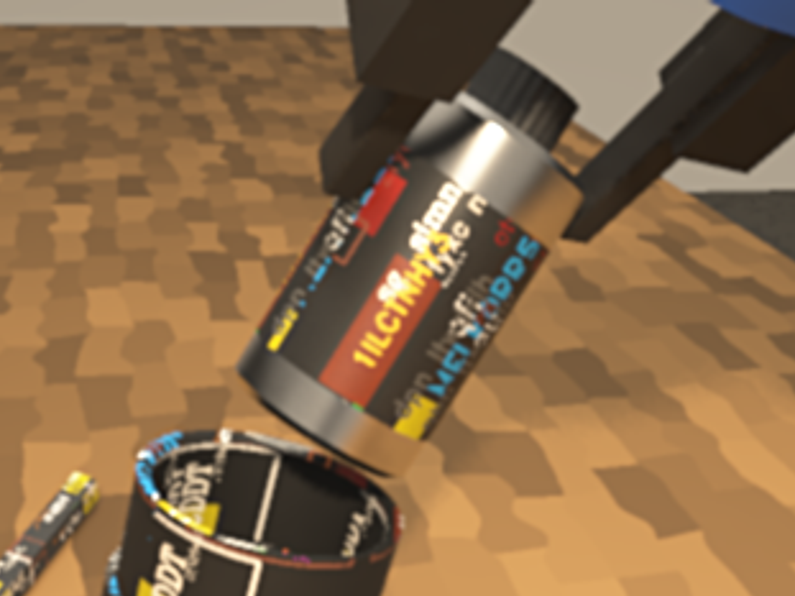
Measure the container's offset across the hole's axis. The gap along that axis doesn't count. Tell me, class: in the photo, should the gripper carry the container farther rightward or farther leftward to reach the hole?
It should carry it farther leftward.

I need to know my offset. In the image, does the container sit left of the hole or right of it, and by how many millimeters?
Right of it, 5.5 mm

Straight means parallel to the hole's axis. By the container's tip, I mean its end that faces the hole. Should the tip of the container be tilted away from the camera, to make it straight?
Yes

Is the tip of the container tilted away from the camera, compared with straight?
No

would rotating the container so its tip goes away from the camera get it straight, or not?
yes

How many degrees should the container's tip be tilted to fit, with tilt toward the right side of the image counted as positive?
17°

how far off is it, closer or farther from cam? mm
farther, 5.2 mm

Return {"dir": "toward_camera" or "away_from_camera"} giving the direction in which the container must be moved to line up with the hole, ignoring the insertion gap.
{"dir": "toward_camera"}

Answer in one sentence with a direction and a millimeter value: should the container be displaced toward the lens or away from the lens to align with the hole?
It should be displaced 5.2 mm toward the lens.
